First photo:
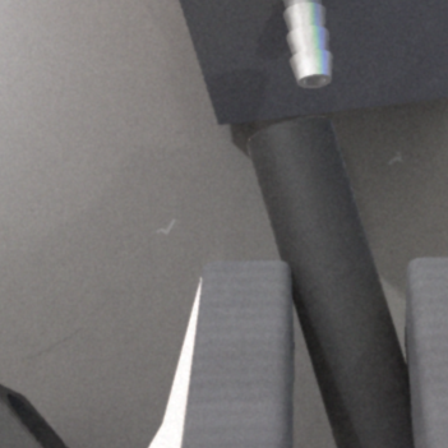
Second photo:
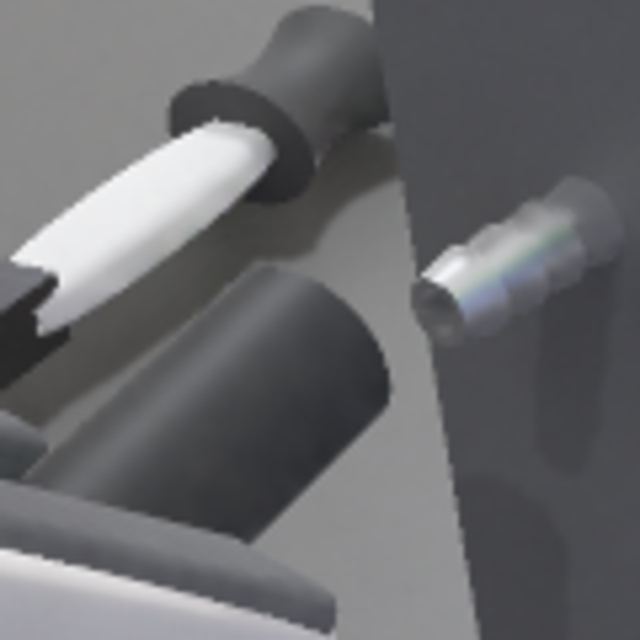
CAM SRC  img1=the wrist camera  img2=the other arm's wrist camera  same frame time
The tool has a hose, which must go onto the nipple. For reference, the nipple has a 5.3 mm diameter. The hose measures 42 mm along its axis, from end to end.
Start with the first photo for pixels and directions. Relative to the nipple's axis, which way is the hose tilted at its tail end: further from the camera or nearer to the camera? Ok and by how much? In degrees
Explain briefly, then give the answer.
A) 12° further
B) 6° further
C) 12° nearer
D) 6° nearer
If it were straight, the hose would be seen about 69° from end-on
It's seen about 75° from end-on
Its tail end leans 75 - 69 = 6° further from the camera, so its leading end points nearer to the camera
So: B
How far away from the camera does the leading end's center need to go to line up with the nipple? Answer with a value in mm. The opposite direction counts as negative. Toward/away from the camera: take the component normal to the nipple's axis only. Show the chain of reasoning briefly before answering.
The first photo: leading end at (288, 131), nipple at (314, 81)
The second photo: leading end at (310, 346), nipple at (437, 312)
Let g be the gap along the axis, d the offset away from the first photo's camera, and s the offset to the right in the first photo
s ≈ -3.9 mm
In the first photo it looks 5.5 mm out along the axis: 0.91 g + 0.4 d + 0.01 s = 5.5
In the second photo it looks -2.0 mm across the axis (down is positive): 0.81 d + 0.59 s = -2.0
Solving: g = 5.9 mm, d = 0.4 mm
So: -0.4
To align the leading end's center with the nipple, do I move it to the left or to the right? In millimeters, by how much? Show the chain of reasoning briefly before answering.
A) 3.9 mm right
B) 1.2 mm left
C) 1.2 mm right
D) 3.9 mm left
Leading end at (288, 131), nipple at (314, 81)
Gap along the axis ≈ 5.9 mm
Pushed straight on, it lands at (282, 86)
Its miss has a component of 32.4 px to the left
Scale that way ≈ 8.27 px/mm
Offset = 32.4 / 8.27 = 3.9 mm
So: A
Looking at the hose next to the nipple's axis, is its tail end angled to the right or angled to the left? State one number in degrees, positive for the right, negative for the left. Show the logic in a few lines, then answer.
Leading end at (288, 131)
30 mm back along its center line: (361, 370)
If it were straight, that would be at (322, 376)
The difference has a component of 38.8 px to the right
At about 8.68 px/mm, that's 38.8 / 8.68 = 4.5 mm
Its tail end leans asin(4.5 / 30) = 9° that way, so its leading end points to the left
So: +9
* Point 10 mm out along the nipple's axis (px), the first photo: (325, 158)
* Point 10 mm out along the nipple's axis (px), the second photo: (308, 391)
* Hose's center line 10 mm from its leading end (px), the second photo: (202, 450)
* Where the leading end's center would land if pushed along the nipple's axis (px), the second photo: (386, 300)
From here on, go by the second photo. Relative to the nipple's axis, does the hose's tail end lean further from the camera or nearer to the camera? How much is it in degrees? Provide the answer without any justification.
Nearer, 3°
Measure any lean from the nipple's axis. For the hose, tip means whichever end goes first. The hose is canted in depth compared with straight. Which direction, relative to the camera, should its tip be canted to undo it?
Toward the camera
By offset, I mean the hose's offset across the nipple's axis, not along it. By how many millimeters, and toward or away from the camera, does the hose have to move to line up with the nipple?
3.4 mm toward the camera.
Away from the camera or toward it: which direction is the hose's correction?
Toward the camera.
